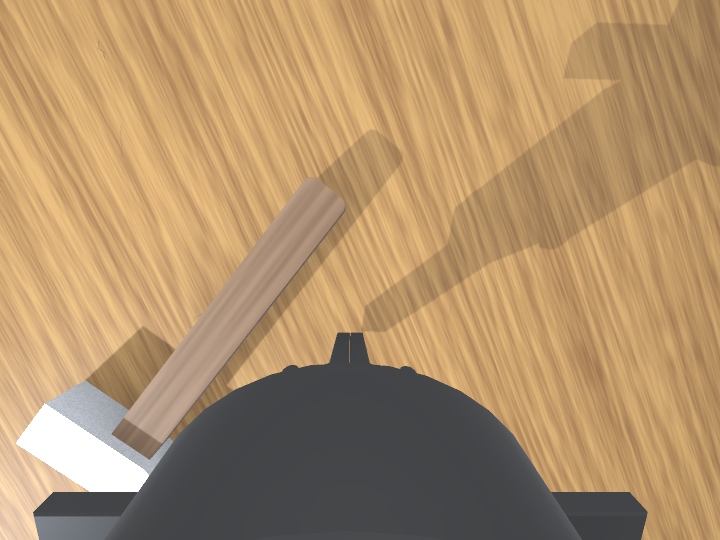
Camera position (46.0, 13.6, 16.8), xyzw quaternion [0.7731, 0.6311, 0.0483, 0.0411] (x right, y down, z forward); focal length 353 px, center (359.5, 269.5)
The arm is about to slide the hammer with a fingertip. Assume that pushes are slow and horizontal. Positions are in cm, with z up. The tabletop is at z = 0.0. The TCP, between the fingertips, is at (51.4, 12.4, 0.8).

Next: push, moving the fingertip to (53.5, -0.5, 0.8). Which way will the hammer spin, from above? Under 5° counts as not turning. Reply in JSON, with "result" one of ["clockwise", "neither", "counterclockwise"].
{"result": "counterclockwise"}

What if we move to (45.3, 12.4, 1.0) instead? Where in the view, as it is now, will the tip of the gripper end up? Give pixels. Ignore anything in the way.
(322, 215)

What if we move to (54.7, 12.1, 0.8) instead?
(358, 410)
